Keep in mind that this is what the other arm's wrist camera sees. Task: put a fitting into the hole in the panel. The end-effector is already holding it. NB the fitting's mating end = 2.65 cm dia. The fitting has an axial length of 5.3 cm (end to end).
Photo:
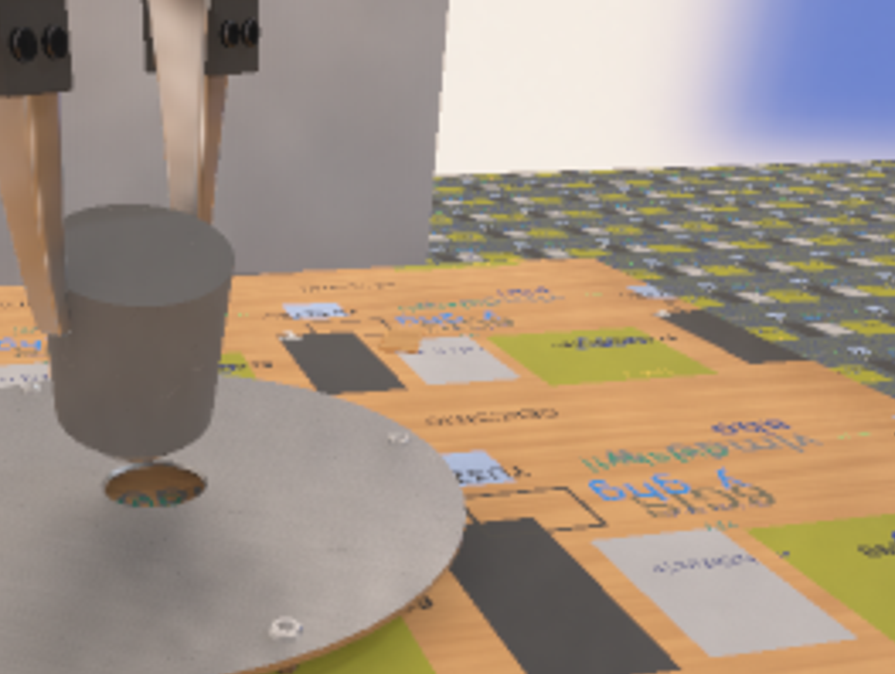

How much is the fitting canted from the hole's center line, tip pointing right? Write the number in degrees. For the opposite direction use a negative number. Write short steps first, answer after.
Tip at (134, 430)
50 mm back along its center line: (137, 261)
If it were straight, that would be at (122, 237)
The difference has a component of 13.2 px right
At about 4.31 px/mm, that's 13.2 / 4.31 = 3.1 mm
Its back end leans asin(3.1 / 50) = 4° that way, so its tip points left
Answer: -4
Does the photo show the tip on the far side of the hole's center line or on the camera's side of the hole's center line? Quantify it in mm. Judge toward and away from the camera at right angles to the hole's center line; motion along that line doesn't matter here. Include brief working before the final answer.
Tip at (134, 430), hole at (154, 483)
Gap along the axis ≈ 13.8 mm
Pushed straight in, it lands at (137, 477)
Its miss has a component of 6.4 px away from the camera
Scale that way ≈ 1.61 px/mm
Offset = 6.4 / 1.61 = 4.0 mm
Answer: 4.0 mm to the far side
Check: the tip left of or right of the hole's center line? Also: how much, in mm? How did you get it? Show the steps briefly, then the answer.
Tip at (134, 430), hole at (154, 483)
Gap along the axis ≈ 13.8 mm
Pushed straight in, it lands at (137, 477)
Its miss has a component of 17.4 px left
Scale that way ≈ 3.74 px/mm
Offset = 17.4 / 3.74 = 4.7 mm
Answer: 4.7 mm left
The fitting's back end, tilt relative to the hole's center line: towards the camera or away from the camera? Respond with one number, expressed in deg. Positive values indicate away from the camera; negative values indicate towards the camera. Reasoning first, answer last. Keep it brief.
If it were straight, the fitting would be seen about 67° from end-on
It's seen about 50° from end-on
Its back end leans 67 - 50 = 17° towards the camera, so its tip points away from the camera
Answer: -17
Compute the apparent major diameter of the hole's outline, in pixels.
100
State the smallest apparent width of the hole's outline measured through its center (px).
43
